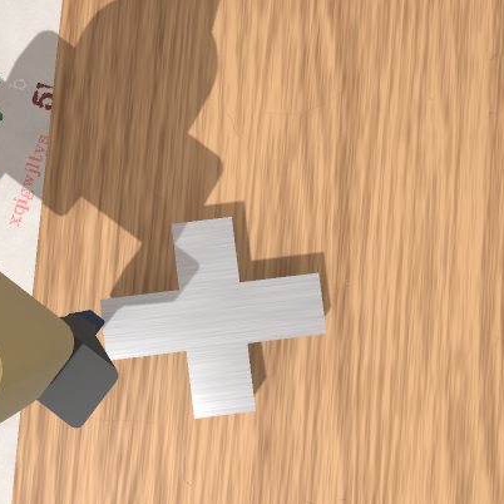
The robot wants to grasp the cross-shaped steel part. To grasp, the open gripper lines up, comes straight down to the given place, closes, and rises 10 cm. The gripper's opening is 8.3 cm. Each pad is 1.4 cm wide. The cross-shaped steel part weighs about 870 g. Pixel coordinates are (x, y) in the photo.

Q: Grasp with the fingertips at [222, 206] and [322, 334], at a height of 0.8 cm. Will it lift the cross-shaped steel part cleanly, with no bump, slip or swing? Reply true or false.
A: false
